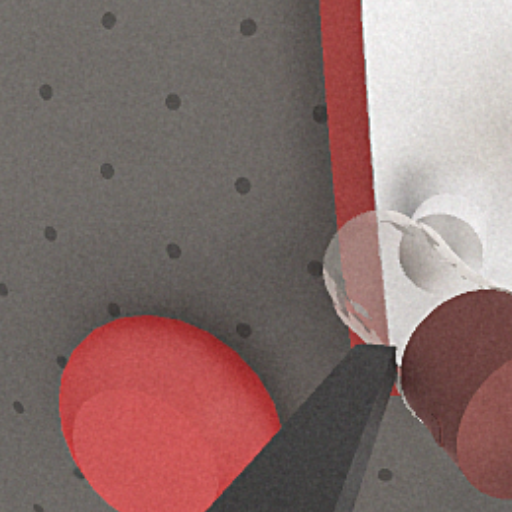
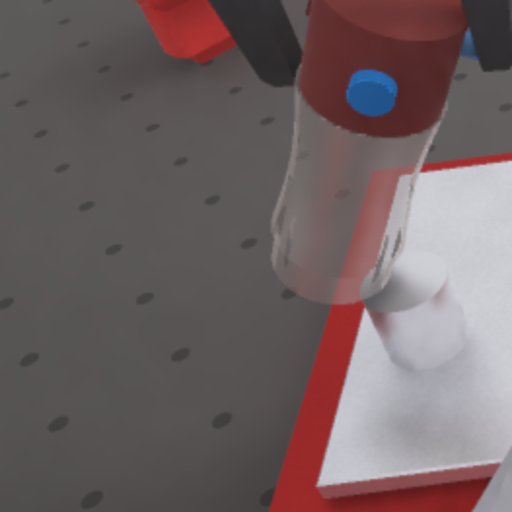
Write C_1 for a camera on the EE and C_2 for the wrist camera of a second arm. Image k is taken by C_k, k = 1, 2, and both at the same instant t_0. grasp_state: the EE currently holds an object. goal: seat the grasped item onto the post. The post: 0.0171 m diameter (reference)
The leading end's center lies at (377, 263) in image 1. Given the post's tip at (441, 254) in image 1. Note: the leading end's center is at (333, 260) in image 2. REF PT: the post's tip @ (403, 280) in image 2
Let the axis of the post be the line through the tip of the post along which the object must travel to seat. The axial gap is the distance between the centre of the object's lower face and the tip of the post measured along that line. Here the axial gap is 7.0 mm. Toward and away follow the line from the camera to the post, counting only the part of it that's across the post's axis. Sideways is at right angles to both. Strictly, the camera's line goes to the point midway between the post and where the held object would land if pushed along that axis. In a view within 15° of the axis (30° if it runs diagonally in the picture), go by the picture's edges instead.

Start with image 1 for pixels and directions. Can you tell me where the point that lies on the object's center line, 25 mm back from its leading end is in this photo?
(425, 313)
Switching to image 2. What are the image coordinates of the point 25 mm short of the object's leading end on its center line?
(354, 169)
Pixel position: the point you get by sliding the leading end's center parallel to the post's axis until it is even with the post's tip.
(345, 285)
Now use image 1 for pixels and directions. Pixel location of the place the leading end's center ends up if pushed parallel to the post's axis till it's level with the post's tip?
(383, 253)
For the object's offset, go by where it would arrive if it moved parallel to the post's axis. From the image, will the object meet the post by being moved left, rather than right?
No
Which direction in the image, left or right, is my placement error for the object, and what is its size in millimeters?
Left, 10.7 mm
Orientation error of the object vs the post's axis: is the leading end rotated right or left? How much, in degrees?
27° left
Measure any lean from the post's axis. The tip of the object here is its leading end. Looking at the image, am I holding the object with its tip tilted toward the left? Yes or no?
Yes
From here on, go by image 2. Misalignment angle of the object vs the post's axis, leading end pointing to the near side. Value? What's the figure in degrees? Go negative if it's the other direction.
-17
